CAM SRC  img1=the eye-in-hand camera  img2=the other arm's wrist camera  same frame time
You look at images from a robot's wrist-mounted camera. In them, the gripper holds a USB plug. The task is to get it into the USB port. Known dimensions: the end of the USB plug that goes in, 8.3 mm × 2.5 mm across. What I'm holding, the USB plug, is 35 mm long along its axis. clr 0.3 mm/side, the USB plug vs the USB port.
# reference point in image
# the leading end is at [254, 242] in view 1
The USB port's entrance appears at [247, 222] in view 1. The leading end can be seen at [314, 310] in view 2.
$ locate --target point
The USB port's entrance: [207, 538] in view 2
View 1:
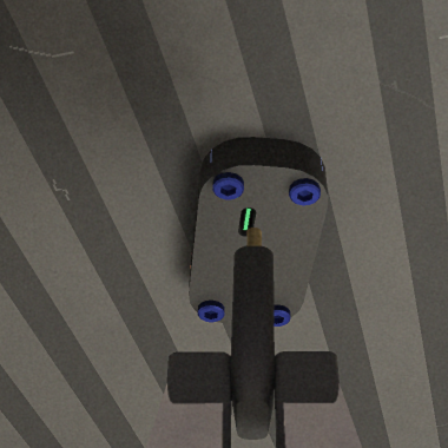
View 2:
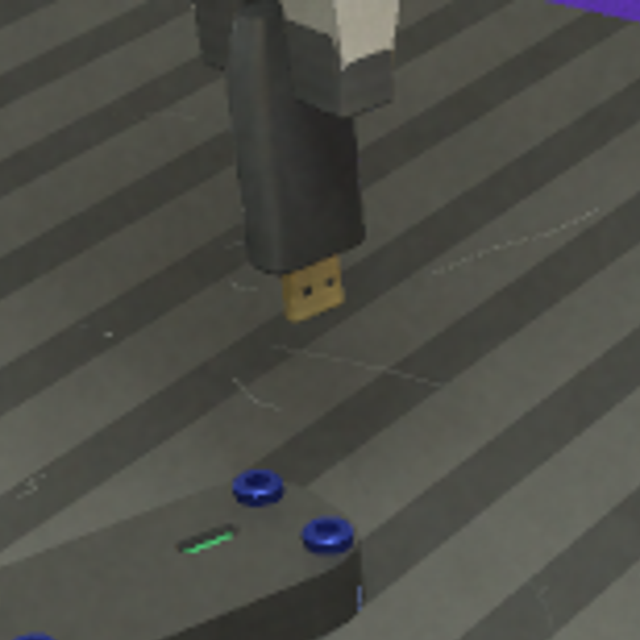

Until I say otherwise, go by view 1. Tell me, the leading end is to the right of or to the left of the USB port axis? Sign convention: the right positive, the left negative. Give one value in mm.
1.3
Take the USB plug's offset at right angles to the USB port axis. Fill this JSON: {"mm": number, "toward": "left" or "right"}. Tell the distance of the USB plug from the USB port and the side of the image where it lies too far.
{"mm": 1.3, "toward": "right"}
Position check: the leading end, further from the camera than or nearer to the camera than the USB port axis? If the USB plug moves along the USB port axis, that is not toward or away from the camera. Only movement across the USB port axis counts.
Nearer
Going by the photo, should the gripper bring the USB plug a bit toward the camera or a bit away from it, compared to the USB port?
A bit away from the camera, 19.5 mm.
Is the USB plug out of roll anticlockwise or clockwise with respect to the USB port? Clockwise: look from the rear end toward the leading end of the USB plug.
Anticlockwise
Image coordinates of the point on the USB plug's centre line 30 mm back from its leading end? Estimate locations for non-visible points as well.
[252, 393]
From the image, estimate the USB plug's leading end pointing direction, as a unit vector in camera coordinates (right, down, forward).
[0.03, -0.68, 0.73]
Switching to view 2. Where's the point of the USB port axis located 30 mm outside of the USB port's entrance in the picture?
[171, 300]
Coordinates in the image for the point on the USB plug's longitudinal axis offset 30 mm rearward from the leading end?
[285, 47]
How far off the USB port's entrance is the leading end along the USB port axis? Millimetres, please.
22.6 mm
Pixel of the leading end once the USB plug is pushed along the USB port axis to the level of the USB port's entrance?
[333, 484]
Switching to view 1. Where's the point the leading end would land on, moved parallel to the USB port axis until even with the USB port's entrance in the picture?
[253, 153]
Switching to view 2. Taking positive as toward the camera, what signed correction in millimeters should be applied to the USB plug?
+10.6 mm
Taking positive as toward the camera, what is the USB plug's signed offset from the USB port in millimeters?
-10.6 mm
